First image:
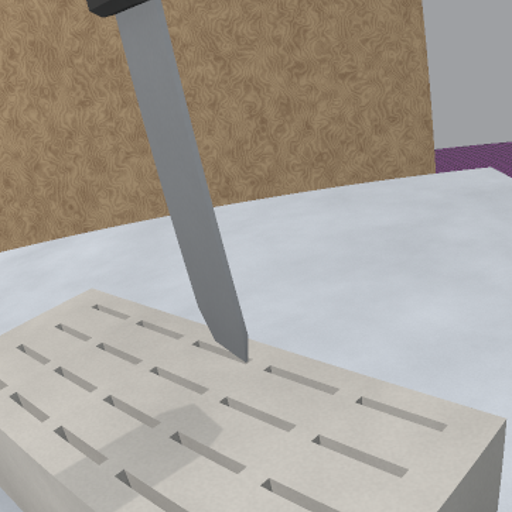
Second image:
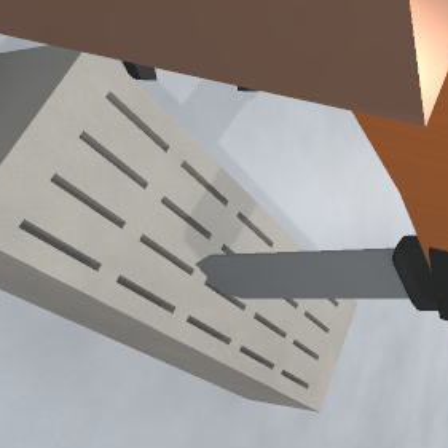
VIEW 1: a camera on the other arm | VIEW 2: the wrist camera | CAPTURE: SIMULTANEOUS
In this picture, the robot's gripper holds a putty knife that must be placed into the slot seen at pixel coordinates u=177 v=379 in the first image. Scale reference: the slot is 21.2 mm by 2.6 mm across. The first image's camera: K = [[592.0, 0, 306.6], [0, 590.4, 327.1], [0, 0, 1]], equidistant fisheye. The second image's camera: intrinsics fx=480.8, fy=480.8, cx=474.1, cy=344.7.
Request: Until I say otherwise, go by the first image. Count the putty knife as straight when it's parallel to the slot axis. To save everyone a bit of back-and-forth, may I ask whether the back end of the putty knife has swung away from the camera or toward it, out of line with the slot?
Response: Toward
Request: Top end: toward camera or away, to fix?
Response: away
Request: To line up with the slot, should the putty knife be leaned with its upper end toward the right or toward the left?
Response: Its upper end should be leaned toward the right.
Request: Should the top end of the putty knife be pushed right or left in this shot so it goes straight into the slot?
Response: Right.
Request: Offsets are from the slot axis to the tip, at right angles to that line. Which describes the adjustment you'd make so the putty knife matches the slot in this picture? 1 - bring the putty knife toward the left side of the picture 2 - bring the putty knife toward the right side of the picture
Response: 1
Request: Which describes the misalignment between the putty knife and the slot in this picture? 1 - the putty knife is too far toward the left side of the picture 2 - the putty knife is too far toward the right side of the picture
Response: 2
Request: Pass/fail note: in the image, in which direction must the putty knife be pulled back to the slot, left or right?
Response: Left
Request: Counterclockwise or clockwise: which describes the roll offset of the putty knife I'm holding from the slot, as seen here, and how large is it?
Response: Clockwise, 14.0°.
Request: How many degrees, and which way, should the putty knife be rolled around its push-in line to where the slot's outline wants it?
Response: 14.0° counterclockwise.
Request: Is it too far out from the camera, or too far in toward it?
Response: Too far in toward the camera, 14 mm.
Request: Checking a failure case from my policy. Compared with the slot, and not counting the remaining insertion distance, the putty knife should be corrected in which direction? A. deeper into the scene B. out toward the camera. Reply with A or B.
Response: A
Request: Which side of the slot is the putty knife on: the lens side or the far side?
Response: the lens side
